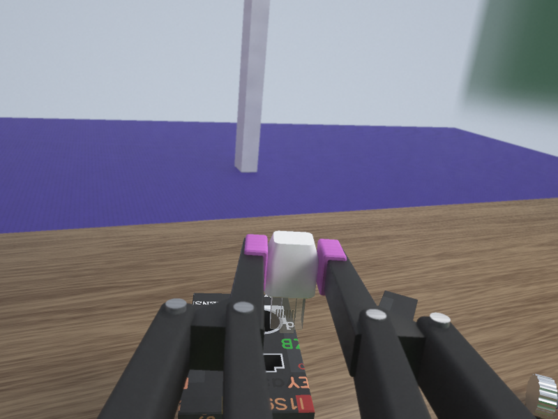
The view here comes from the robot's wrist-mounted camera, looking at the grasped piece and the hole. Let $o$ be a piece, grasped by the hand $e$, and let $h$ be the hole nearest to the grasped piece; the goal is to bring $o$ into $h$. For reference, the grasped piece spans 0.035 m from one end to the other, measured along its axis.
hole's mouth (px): [266, 360]
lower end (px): [285, 324]
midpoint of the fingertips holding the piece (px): [291, 255]
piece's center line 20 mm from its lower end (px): [290, 275]
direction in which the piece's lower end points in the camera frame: [-0.07, 0.93, 0.35]
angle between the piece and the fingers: 86°

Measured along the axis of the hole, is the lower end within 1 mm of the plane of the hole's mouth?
no
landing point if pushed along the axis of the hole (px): [280, 370]

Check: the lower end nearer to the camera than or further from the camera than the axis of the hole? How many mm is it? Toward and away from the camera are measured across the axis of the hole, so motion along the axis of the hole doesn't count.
nearer, 4.4 mm

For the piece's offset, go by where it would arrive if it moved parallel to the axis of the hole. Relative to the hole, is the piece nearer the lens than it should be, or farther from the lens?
Nearer

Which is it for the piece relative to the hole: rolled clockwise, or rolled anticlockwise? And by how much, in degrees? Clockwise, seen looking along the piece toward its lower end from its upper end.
clockwise, 4°

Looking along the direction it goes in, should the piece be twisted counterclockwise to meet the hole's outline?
Yes.
